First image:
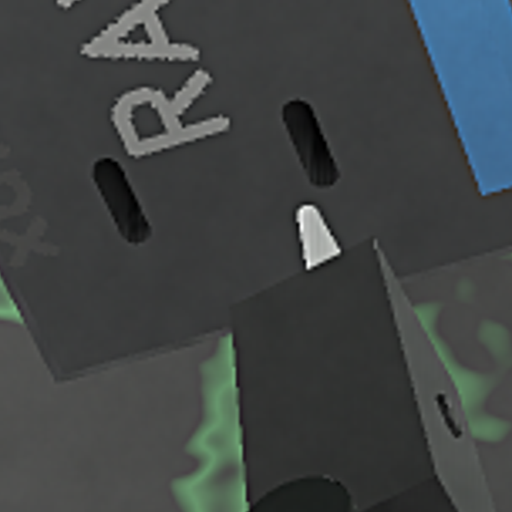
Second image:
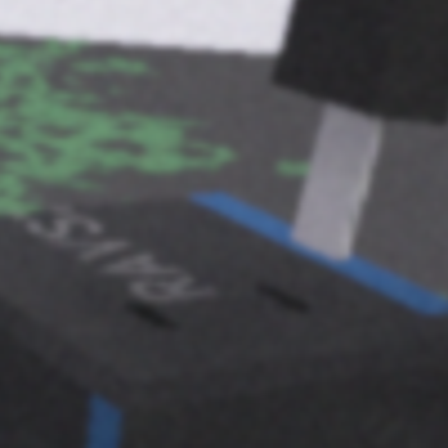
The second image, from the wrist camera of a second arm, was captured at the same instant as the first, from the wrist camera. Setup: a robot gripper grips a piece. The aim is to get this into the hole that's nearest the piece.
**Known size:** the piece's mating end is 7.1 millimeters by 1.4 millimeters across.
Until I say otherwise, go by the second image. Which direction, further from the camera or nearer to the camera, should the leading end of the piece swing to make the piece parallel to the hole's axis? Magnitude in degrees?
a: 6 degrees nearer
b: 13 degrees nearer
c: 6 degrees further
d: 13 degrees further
c
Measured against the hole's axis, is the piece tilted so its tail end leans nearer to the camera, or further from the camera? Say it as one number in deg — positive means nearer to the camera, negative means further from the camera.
-6
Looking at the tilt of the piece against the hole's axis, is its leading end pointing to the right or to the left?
left
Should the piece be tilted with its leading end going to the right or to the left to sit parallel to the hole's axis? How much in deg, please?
right, 7 degrees
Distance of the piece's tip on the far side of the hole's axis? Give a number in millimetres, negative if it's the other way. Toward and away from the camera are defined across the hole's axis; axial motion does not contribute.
-3.8
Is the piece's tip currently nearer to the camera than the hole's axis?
yes
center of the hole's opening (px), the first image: (310, 144)
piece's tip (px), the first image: (323, 240)
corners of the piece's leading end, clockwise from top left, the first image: (294, 209), (311, 200), (352, 271), (335, 280)
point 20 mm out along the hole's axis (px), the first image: (293, 292)
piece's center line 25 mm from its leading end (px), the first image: (366, 446)
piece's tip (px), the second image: (318, 249)
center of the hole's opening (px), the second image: (282, 297)
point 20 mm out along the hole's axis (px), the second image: (308, 102)
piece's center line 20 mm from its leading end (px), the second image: (373, 46)
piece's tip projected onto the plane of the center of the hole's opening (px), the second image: (309, 313)
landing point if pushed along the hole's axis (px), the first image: (327, 195)
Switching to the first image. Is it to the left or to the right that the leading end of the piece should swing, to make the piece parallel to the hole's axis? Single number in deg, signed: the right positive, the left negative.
8
